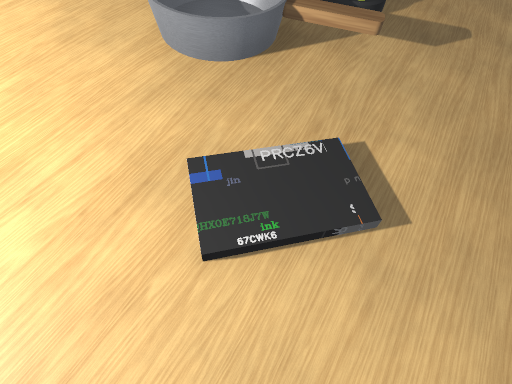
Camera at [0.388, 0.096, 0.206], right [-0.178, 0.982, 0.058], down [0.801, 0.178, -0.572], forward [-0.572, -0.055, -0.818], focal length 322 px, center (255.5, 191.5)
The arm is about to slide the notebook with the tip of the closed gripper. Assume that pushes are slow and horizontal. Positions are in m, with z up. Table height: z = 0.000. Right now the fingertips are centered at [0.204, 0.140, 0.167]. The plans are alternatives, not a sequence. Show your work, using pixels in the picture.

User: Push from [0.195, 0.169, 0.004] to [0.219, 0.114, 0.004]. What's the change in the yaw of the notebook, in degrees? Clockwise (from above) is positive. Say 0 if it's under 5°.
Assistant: Center of mass: [279, 191]
Path: [367, 160] to [300, 170]
Looking along the push, its line passes 0.018 m right of the center of mass.
Pushing on the right turns it counterclockwise.
Answer: -9

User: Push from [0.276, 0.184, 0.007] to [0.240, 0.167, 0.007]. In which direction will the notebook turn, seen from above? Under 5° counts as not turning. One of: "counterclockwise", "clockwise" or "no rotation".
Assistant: Center of mass: [279, 191]
Path: [392, 249] to [367, 202]
Looking along the push, its line passes 0.063 m right of the center of mass.
Pushing on the right turns it counterclockwise.
Answer: counterclockwise
